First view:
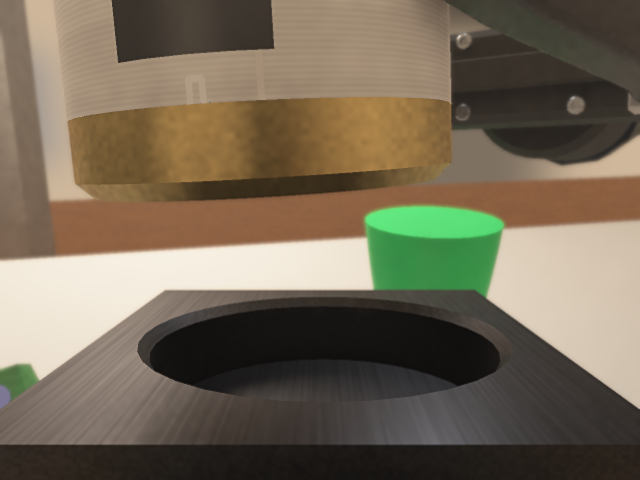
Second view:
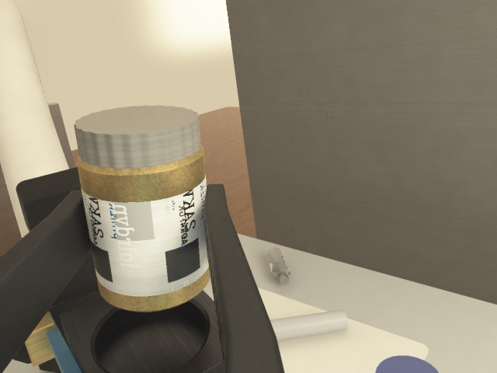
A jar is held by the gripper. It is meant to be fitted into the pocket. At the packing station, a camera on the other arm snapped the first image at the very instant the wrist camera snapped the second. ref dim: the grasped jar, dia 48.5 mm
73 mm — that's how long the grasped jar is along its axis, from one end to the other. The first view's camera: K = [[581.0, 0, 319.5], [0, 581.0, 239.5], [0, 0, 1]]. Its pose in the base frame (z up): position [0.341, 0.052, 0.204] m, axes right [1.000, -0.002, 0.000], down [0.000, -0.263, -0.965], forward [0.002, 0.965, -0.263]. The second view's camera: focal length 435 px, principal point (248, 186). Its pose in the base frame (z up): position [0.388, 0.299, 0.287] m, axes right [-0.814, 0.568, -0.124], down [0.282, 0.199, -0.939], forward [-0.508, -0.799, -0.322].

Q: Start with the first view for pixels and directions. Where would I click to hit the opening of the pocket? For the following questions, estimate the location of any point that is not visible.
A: (324, 333)

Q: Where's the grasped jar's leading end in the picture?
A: (268, 185)

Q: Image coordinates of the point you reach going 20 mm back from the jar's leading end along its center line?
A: (258, 31)

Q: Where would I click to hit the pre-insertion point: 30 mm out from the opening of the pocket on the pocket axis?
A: (324, 127)

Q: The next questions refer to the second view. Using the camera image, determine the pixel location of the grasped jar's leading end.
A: (156, 279)

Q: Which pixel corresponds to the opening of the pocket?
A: (151, 330)

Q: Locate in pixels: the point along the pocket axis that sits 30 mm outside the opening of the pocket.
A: (142, 276)

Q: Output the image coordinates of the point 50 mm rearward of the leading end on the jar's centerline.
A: (144, 174)

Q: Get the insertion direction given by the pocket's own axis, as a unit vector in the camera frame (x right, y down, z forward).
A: [0.03, 0.90, 0.44]

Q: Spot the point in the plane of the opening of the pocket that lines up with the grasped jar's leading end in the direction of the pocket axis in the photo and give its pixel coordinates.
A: (162, 317)

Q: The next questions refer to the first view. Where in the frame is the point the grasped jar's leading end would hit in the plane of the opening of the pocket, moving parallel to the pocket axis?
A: (270, 342)

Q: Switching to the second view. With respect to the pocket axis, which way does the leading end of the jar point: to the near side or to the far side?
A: Near side

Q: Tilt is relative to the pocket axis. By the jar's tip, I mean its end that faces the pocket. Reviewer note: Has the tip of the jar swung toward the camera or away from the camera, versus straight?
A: The tip has swung 3° toward the camera.

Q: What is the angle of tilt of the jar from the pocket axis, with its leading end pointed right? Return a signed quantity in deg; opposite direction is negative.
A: -2

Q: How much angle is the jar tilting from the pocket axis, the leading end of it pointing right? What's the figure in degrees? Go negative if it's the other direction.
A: -2

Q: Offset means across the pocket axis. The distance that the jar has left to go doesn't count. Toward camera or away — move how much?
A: 7 mm toward the camera.

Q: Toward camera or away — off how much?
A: 7 mm away from the camera.

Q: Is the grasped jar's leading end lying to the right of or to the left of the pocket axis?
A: Right

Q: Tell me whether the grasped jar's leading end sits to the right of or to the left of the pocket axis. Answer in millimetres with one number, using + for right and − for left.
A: 6

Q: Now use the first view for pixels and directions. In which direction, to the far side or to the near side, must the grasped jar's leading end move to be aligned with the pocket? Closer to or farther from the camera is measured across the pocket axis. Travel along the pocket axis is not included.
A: Far side

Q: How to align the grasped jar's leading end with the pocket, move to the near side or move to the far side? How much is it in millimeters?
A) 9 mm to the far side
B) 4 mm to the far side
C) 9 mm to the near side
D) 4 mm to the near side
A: B
